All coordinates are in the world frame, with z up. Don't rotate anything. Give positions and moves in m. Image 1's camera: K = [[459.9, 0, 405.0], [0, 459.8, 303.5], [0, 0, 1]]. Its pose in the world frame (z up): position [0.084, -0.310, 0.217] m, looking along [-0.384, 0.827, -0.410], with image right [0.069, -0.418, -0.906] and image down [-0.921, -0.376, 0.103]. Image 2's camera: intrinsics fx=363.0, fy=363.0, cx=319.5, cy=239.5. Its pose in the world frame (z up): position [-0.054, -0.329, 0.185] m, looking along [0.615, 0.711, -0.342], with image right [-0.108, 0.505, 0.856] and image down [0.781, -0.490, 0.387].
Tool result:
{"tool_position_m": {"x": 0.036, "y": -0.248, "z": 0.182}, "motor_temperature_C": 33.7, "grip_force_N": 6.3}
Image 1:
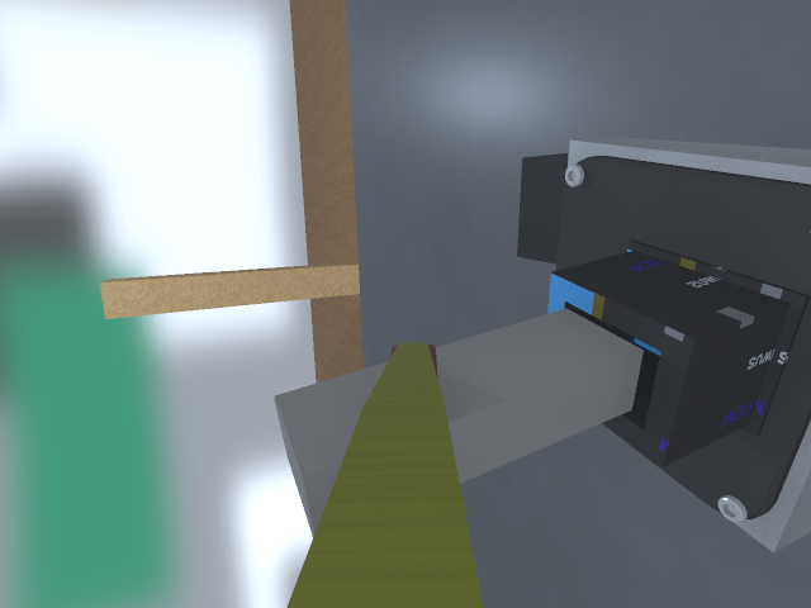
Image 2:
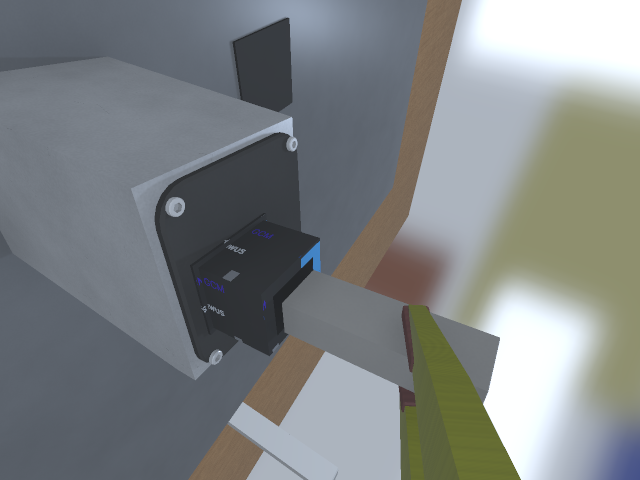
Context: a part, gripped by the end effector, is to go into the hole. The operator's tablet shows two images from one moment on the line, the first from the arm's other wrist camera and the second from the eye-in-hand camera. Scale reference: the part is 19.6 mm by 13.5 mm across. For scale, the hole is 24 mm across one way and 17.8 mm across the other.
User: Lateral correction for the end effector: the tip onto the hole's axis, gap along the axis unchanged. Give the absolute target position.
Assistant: {"x": 0.034, "y": -0.248, "z": 0.182}
